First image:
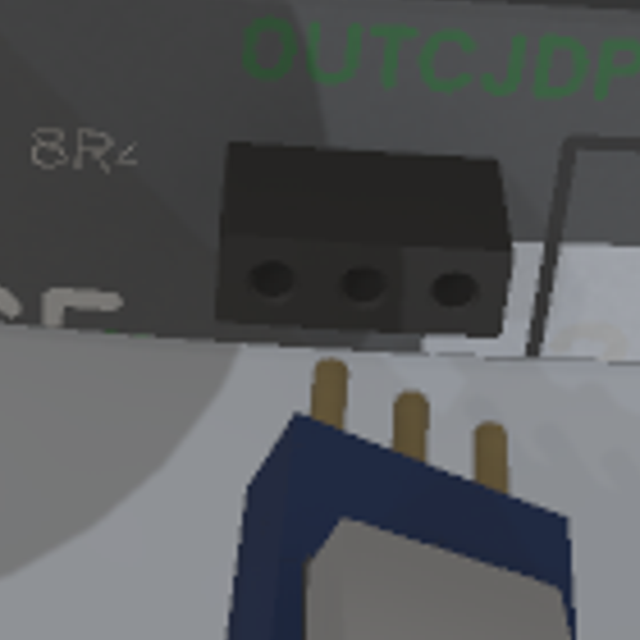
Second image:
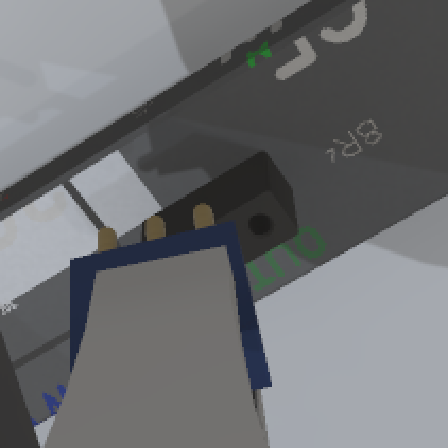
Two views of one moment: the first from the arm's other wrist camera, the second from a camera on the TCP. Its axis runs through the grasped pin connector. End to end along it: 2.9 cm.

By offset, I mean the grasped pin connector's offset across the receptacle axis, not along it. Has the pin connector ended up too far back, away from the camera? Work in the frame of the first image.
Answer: Yes

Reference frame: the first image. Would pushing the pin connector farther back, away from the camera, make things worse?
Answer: Yes

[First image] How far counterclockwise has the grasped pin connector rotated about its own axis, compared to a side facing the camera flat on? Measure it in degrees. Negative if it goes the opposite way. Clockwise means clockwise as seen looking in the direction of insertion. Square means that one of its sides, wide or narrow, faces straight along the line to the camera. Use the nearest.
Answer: -26

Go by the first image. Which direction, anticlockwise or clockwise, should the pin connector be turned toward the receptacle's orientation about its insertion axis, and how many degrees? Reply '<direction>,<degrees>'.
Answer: anticlockwise,21

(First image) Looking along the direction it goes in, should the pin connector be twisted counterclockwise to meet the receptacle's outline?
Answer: Yes.

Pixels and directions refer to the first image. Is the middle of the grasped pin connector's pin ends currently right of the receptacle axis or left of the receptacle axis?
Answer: Right

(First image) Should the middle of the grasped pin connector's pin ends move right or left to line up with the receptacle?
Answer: Left

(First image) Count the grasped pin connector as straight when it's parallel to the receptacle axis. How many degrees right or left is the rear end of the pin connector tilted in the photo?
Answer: 4° left.
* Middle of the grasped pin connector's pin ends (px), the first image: (411, 403)
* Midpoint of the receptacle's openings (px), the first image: (363, 288)
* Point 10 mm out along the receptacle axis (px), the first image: (368, 398)
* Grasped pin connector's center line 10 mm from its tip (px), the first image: (407, 514)
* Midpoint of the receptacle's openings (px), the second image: (218, 249)
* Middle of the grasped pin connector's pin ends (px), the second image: (154, 224)
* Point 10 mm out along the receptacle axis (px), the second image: (221, 298)
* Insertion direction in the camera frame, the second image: [0.00, -0.47, 0.89]
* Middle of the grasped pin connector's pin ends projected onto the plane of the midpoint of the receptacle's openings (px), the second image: (154, 216)
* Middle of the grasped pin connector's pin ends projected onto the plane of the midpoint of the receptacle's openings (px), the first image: (409, 387)
